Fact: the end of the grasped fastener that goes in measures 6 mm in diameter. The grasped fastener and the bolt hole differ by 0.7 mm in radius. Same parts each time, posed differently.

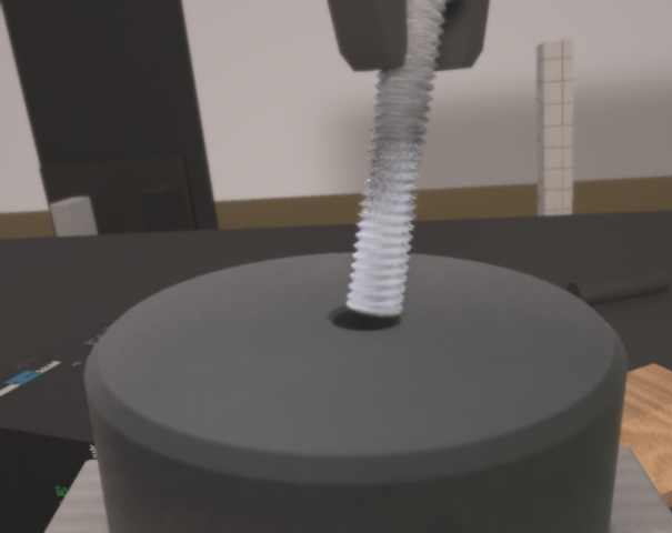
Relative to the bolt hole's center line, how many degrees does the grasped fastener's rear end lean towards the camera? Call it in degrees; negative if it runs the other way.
-8
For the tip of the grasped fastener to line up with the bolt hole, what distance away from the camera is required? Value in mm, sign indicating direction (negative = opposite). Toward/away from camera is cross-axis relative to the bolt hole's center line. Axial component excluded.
2
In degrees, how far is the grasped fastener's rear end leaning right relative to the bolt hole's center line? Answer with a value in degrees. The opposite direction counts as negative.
9
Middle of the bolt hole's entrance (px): [366, 315]

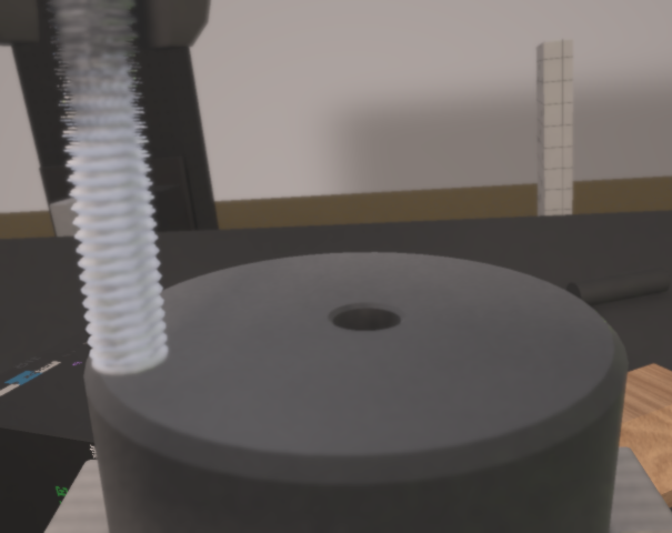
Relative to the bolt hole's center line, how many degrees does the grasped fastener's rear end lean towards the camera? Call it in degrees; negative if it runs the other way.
-1
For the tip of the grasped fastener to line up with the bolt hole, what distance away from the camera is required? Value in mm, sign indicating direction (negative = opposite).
13
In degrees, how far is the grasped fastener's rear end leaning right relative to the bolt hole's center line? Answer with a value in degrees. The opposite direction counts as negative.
1
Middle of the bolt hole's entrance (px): [366, 315]

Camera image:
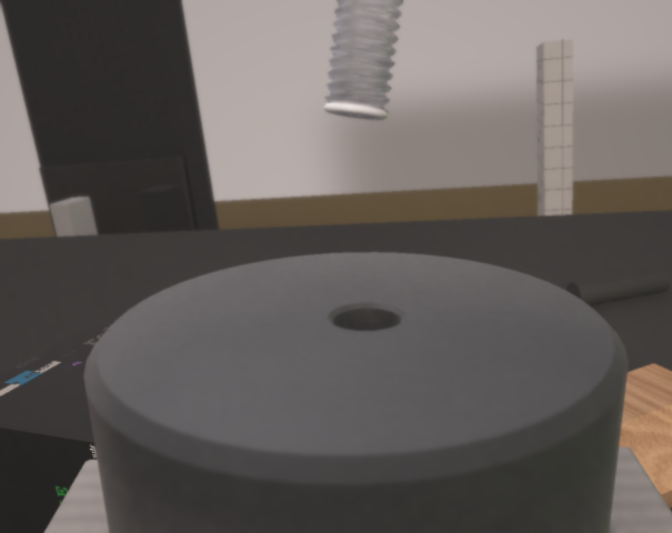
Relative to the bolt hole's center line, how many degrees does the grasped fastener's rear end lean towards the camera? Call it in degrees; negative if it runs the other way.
-9
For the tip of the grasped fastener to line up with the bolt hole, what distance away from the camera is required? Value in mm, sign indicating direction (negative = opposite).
5
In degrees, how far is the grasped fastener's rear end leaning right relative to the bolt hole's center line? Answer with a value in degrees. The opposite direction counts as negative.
8
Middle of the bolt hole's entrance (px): [366, 315]

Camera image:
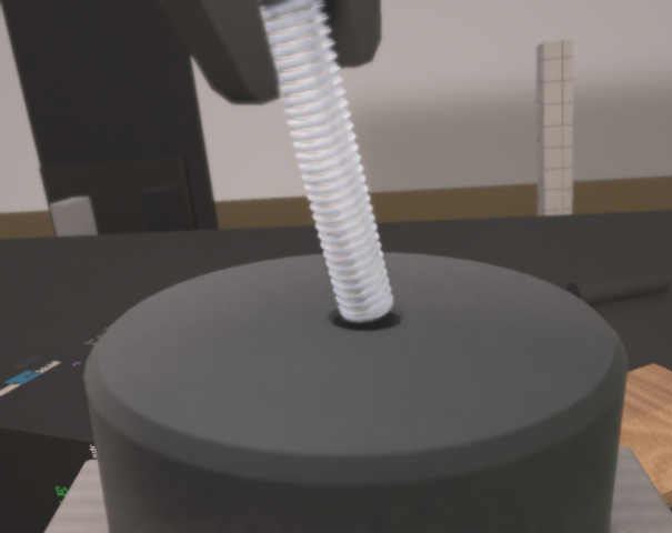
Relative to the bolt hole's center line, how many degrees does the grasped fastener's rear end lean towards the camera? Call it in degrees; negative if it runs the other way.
11
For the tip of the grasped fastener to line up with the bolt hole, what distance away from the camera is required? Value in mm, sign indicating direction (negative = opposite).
0
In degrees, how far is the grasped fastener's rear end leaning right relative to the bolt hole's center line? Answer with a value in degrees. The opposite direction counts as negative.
-11
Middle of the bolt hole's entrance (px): [366, 315]

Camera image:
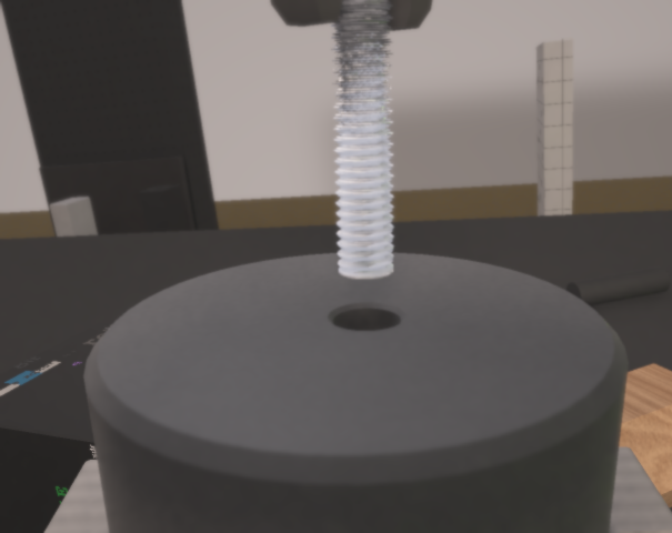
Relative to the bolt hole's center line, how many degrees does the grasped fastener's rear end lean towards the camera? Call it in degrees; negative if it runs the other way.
0
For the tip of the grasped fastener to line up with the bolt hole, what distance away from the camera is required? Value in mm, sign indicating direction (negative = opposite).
0
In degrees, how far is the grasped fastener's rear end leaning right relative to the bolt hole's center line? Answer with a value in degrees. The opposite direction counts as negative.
0
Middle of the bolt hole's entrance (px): [366, 315]

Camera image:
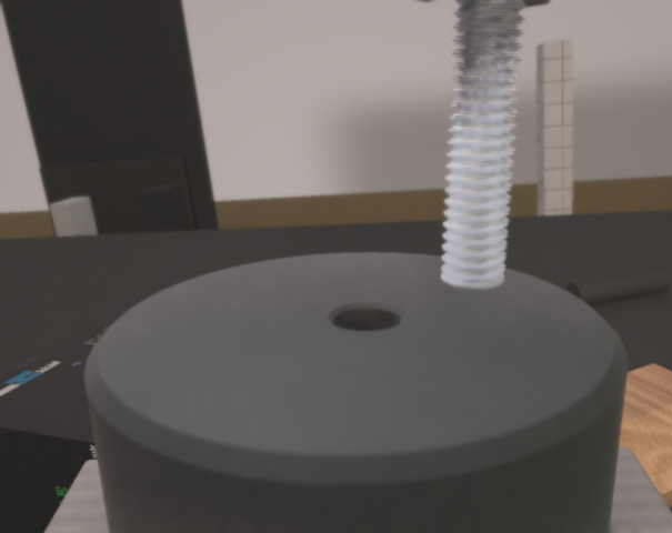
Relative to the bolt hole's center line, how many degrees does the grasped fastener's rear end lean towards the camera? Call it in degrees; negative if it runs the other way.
0
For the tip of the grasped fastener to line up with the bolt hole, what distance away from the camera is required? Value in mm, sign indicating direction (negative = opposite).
6
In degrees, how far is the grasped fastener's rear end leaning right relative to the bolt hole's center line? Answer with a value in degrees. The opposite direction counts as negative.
2
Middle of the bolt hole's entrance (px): [366, 315]

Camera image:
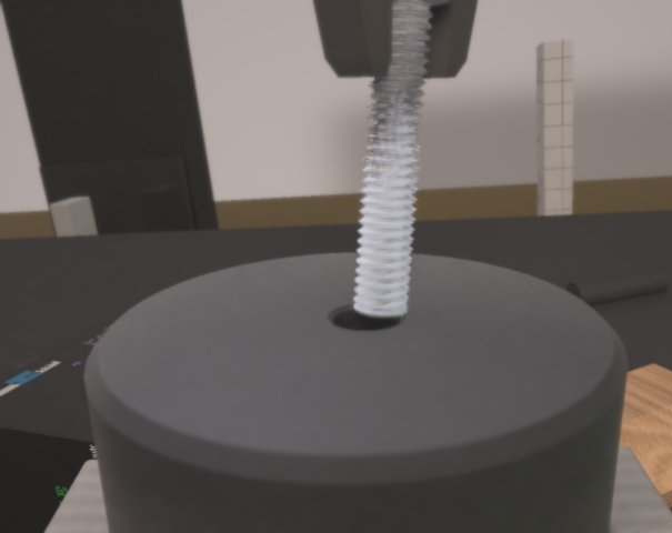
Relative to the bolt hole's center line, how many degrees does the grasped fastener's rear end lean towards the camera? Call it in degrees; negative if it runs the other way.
-5
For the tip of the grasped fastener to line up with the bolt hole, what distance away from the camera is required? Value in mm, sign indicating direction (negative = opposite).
0
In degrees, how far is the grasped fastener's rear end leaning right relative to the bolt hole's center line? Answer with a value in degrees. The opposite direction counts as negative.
5
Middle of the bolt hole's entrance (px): [366, 315]

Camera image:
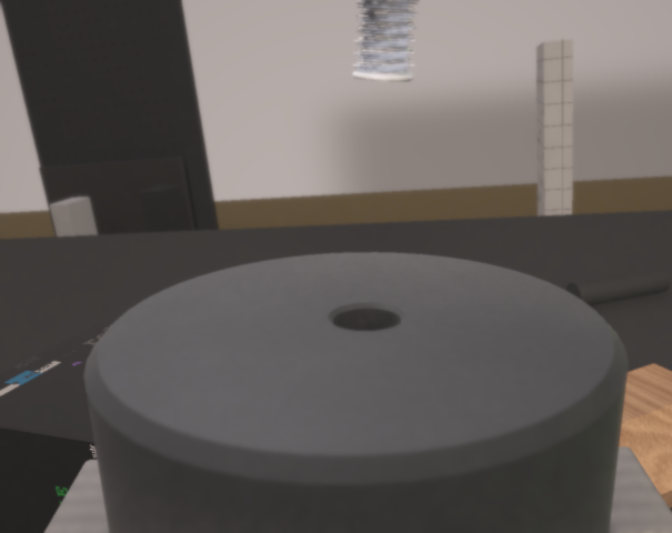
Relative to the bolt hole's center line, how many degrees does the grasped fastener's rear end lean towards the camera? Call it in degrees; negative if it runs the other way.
4
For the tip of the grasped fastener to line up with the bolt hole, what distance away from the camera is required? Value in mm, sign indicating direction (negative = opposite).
1
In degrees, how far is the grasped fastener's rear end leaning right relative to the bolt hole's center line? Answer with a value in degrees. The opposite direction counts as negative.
4
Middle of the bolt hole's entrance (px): [366, 315]
